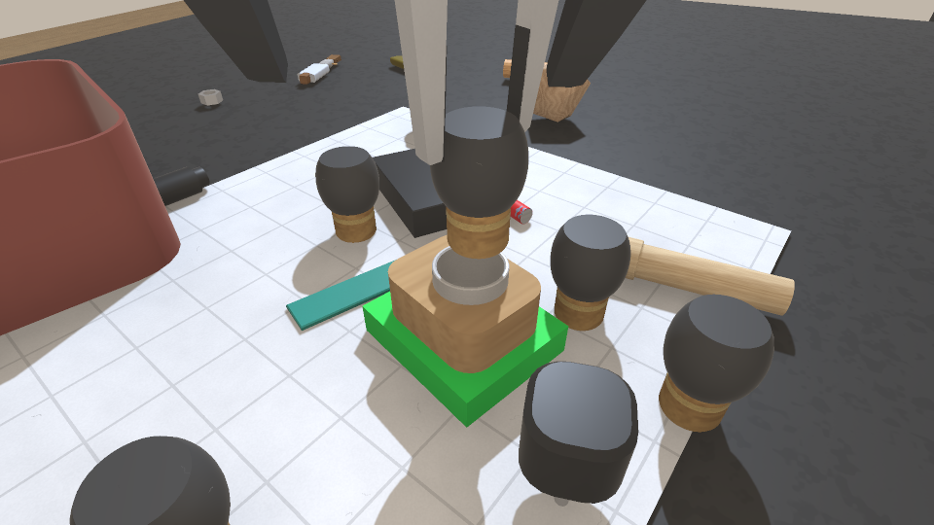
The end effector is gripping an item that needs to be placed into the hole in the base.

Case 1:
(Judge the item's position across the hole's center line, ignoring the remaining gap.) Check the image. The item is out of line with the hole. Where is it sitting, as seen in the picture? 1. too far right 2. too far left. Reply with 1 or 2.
1
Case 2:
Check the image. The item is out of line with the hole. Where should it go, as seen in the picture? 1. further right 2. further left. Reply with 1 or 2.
2
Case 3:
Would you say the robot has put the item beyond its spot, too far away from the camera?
Yes
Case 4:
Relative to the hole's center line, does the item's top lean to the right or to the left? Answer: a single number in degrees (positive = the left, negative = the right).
0
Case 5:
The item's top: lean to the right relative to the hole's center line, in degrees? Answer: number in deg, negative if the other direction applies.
0
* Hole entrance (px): (470, 264)
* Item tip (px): (477, 240)
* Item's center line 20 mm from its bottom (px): (478, 195)
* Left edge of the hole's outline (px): (436, 263)
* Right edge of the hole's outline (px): (504, 264)
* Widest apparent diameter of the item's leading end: 58 px
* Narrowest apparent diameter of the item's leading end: 35 px
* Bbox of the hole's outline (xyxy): [436, 244, 504, 286]
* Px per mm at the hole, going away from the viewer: 1.6
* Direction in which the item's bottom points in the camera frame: [0.00, 0.77, 0.63]
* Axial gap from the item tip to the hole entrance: 9.7 mm
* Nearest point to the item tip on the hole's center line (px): (470, 243)
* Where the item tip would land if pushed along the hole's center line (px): (477, 260)
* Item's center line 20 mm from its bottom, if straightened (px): (478, 194)
